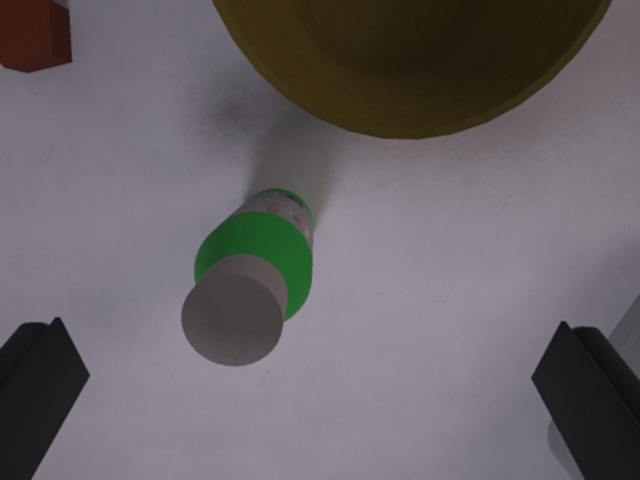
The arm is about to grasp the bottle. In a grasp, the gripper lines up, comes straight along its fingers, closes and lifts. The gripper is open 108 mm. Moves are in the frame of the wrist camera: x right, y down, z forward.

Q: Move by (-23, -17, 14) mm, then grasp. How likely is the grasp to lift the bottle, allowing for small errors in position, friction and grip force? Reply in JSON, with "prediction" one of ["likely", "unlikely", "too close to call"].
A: {"prediction": "too close to call"}
